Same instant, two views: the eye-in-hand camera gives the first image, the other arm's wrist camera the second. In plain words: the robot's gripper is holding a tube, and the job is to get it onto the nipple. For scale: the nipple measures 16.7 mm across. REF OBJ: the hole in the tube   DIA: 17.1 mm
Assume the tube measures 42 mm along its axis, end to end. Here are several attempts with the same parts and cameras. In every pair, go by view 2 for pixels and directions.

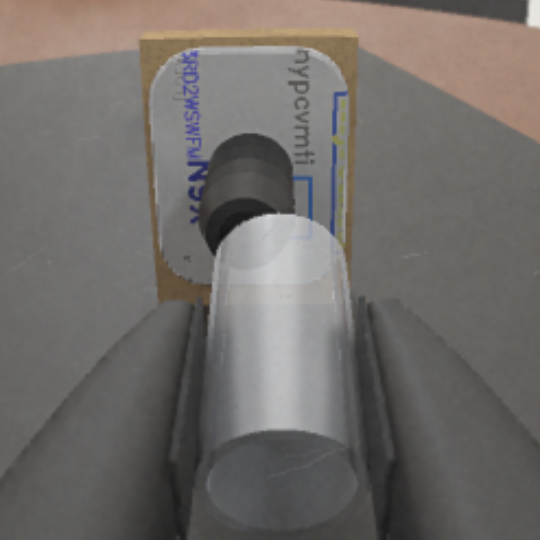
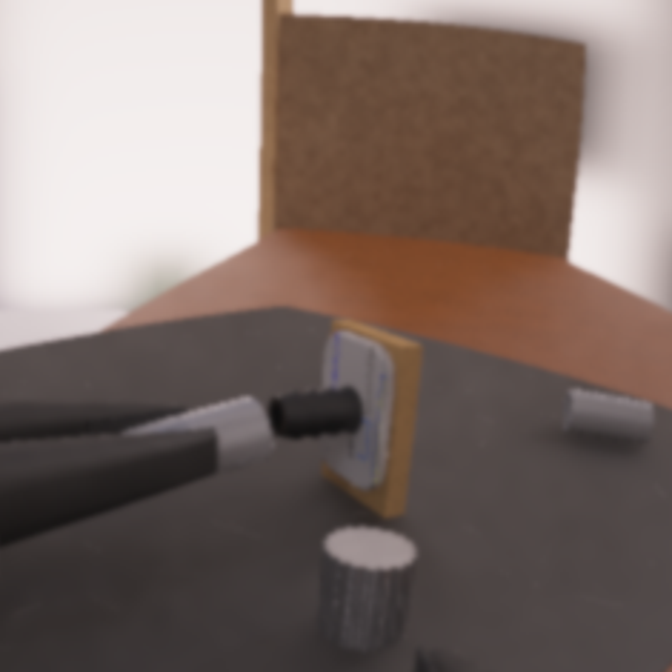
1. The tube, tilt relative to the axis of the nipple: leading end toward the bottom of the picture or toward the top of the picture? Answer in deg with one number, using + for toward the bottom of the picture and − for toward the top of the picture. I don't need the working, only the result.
-9
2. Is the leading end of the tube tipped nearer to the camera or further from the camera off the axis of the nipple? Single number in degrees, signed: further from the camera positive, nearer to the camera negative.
-3
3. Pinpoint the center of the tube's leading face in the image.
(257, 428)

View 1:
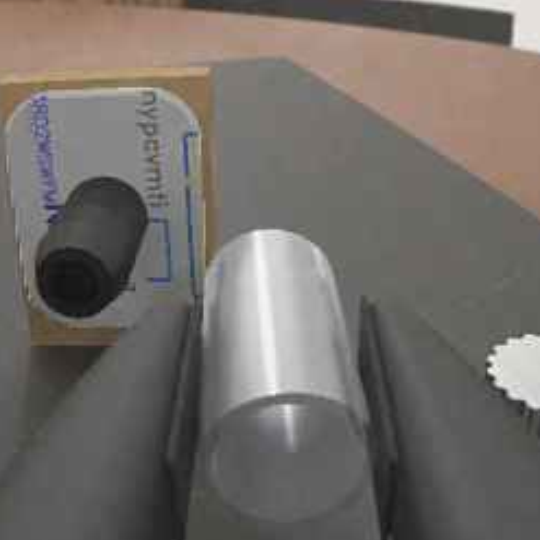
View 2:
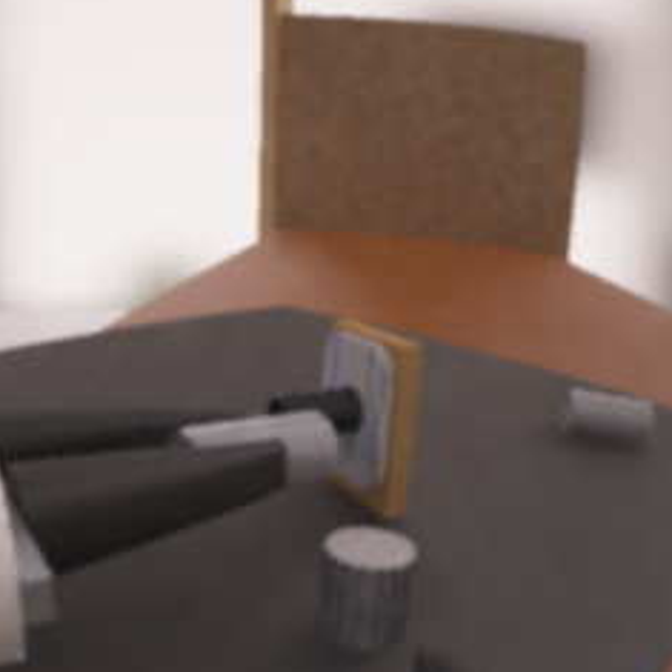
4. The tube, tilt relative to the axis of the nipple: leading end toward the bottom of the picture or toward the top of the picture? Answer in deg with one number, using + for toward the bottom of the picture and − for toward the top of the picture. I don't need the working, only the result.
-1
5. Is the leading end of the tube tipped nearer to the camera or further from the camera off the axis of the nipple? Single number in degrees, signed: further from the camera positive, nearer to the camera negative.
3
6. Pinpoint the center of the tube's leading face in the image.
(318, 447)

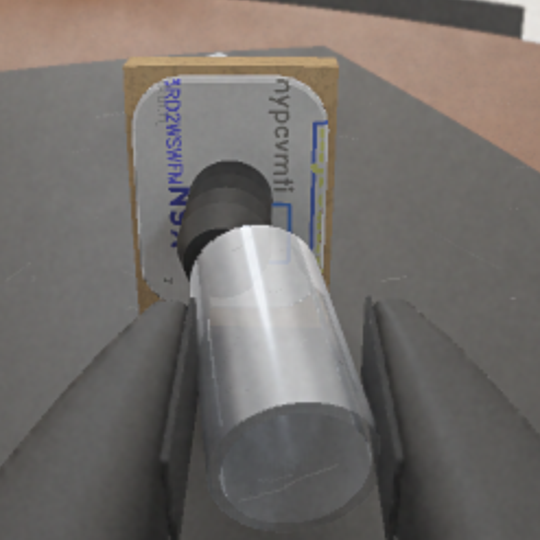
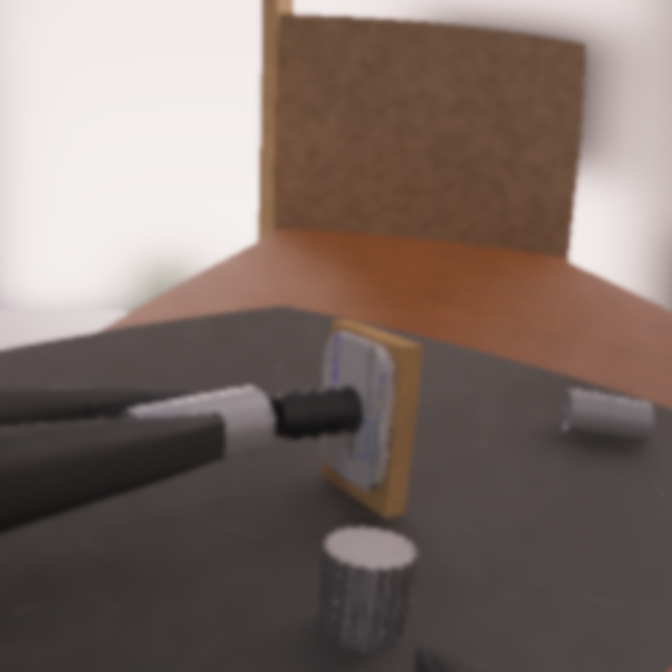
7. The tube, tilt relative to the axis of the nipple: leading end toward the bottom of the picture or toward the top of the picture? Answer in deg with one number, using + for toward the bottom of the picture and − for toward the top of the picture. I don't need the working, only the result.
-4
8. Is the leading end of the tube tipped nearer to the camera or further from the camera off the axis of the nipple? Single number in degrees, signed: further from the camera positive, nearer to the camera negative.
7
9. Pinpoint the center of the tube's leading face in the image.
(256, 419)

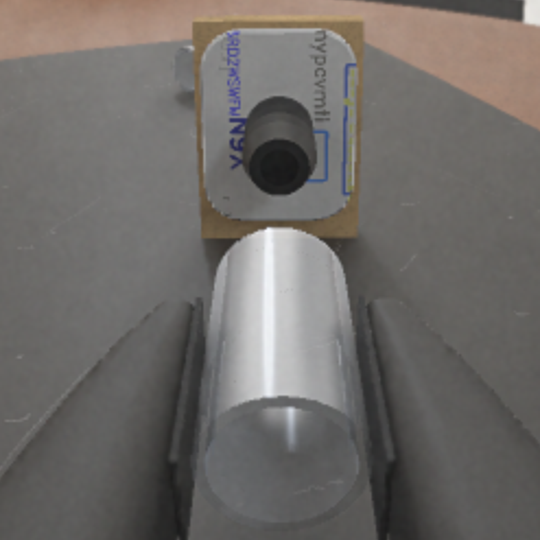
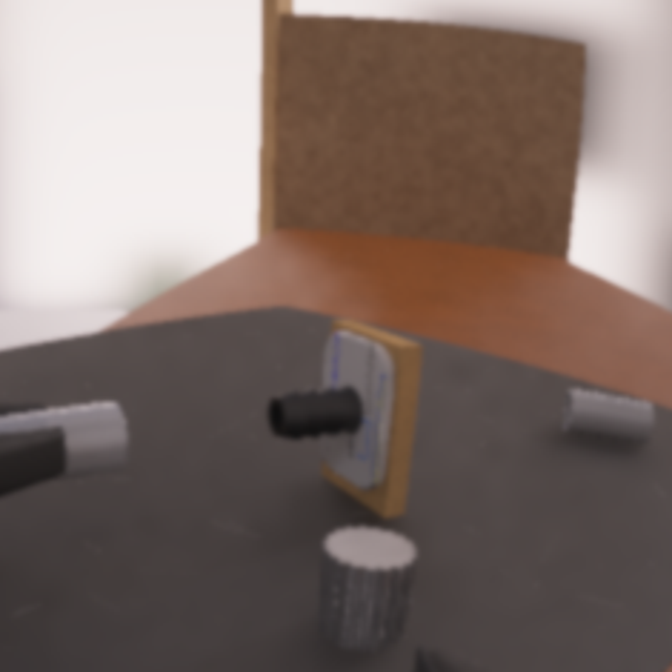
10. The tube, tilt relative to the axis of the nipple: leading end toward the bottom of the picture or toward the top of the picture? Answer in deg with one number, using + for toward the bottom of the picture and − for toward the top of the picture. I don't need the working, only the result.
0
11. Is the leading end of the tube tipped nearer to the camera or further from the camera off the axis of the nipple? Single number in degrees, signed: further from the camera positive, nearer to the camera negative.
0
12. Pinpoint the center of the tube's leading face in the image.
(118, 436)
